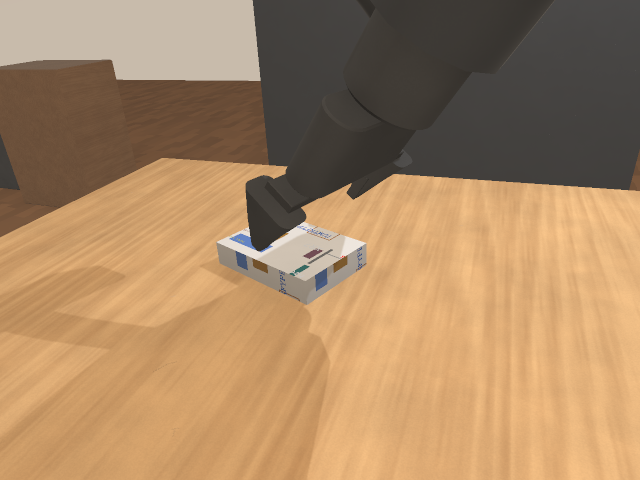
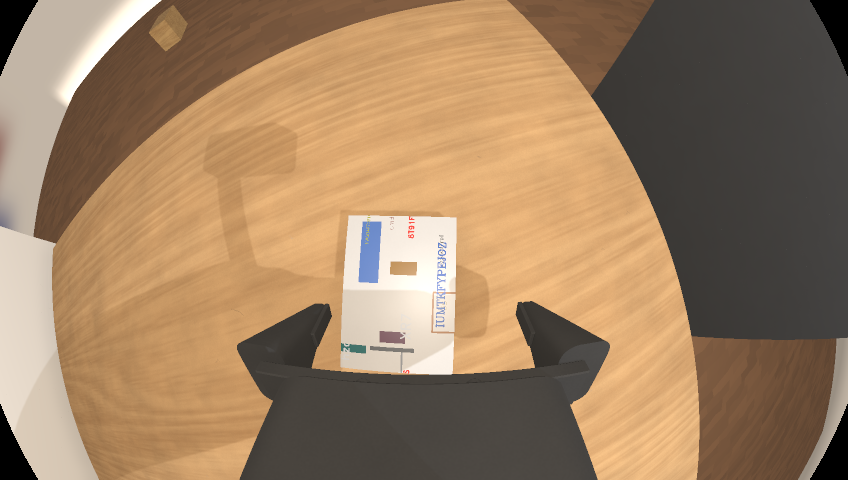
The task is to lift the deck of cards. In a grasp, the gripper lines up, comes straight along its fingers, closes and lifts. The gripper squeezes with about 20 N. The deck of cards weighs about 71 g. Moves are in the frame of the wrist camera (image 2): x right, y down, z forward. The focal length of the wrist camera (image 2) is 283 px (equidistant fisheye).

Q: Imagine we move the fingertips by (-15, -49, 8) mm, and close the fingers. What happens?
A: The fingers miss it, and close on air.

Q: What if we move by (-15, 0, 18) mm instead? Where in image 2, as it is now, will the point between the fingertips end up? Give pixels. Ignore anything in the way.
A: (394, 302)

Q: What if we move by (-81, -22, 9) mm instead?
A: (273, 261)

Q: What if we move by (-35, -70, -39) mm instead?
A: (321, 134)

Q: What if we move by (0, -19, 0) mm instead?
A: (422, 270)

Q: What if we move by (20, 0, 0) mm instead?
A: (464, 310)

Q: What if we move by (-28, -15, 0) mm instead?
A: (362, 278)

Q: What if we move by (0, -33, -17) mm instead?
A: (422, 240)
